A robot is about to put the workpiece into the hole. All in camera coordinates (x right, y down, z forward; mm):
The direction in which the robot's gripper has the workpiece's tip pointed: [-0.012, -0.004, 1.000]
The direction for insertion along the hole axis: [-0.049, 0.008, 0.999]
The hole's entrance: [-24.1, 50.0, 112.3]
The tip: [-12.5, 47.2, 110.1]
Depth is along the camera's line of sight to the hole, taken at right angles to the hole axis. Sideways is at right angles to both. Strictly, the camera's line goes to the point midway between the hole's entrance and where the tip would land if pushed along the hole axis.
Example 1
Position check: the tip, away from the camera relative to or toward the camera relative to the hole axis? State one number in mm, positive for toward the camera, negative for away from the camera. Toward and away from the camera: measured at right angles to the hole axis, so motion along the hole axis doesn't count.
6
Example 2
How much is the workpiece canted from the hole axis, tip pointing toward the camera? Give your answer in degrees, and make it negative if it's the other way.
1
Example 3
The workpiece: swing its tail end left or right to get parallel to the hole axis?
Right
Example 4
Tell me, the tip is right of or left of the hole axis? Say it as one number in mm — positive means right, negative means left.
10
